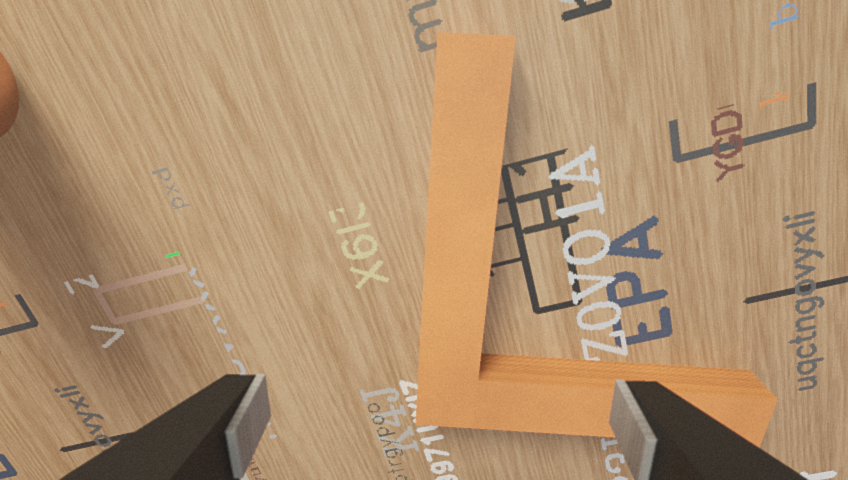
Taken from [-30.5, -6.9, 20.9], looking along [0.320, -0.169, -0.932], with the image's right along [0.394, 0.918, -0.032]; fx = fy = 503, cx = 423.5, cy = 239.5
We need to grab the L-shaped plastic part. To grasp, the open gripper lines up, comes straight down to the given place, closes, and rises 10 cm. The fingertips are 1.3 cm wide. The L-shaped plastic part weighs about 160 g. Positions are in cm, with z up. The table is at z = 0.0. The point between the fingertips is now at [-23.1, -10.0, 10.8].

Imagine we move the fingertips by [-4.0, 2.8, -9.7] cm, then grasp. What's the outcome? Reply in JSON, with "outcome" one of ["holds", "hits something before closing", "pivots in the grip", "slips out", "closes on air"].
{"outcome": "holds"}
